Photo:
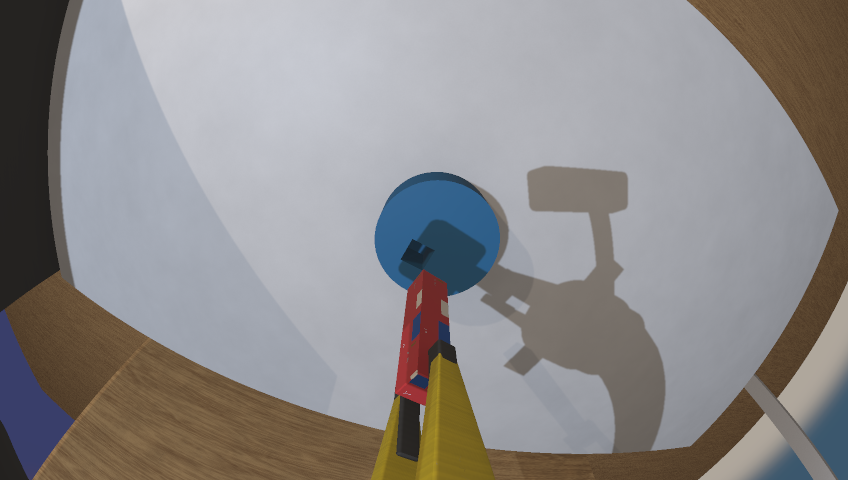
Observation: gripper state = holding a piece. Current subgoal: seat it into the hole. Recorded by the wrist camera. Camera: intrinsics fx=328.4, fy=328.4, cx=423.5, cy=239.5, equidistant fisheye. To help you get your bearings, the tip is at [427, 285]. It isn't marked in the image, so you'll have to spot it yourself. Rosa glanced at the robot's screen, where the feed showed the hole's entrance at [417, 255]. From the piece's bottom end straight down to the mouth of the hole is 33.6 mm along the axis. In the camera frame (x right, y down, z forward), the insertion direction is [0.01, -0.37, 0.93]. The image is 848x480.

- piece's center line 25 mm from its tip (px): [426, 313]
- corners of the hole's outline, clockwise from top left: [412, 238], [434, 250], [422, 270], [400, 259]
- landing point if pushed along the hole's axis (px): [427, 260]

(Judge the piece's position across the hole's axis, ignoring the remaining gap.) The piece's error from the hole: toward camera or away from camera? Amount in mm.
Away from camera, 3 mm.

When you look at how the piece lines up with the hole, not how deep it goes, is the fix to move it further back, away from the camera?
No

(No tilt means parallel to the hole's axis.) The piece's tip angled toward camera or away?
toward

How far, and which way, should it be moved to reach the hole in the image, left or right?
6 mm left

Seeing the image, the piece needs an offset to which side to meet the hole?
The left

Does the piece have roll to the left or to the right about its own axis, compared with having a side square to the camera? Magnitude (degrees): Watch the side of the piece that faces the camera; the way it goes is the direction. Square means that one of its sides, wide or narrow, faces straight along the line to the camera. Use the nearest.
33° right

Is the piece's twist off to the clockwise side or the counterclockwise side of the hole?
clockwise

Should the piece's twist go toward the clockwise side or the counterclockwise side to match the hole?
counterclockwise

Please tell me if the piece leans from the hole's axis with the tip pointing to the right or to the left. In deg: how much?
1° right
